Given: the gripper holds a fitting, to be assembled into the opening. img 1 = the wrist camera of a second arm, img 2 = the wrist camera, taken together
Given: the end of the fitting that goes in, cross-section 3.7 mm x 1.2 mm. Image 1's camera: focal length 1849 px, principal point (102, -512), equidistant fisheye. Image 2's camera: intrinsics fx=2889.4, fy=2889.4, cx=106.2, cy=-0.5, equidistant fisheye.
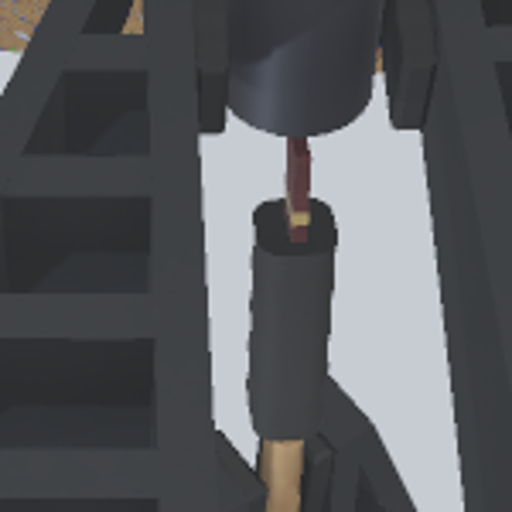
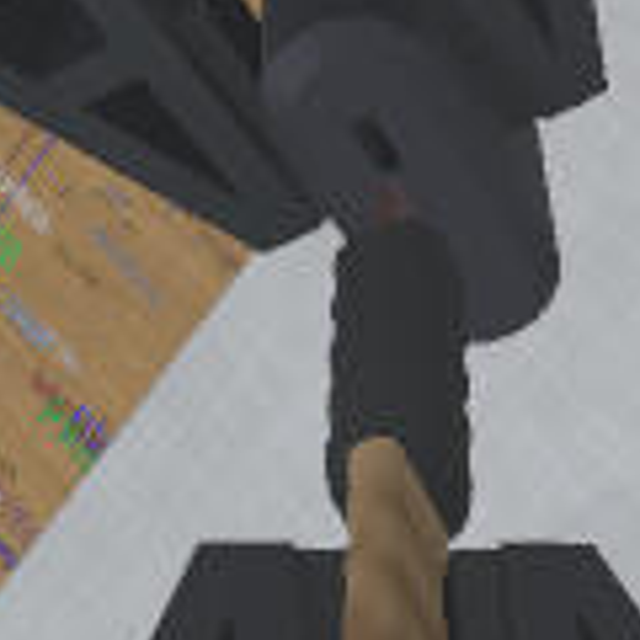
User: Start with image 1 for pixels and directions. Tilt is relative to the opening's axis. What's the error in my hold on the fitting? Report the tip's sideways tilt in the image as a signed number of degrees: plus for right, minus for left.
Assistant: -2°
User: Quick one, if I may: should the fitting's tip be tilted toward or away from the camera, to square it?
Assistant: Toward
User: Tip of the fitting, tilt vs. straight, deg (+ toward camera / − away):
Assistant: -8°
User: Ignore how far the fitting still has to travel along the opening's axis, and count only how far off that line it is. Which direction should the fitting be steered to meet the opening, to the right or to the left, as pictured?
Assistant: It should be steered to the left.
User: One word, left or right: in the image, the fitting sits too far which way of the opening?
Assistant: right
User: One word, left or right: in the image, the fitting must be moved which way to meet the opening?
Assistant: left
